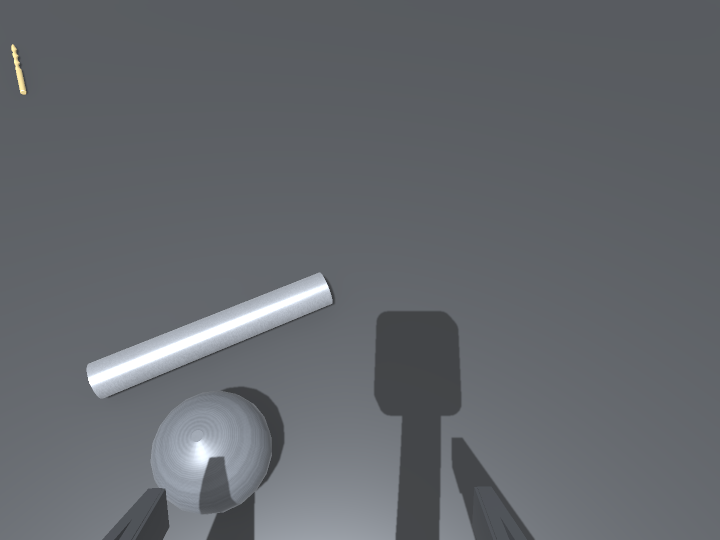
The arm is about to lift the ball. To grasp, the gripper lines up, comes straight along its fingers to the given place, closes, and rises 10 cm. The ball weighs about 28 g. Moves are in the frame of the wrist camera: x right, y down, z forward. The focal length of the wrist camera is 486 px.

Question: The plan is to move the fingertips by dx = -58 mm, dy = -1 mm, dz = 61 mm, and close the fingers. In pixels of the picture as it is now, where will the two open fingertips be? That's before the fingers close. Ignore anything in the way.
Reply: [79, 426] and [284, 425]

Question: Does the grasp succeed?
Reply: Yes

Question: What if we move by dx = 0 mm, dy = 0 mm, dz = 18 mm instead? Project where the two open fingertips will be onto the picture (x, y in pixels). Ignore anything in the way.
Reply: [191, 478] and [459, 476]

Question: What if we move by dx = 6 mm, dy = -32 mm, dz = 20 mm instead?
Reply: [213, 367] and [476, 365]

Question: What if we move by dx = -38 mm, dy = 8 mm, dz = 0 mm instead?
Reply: [21, 537] and [326, 535]

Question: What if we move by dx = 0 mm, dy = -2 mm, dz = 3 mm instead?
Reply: [172, 494] and [470, 492]
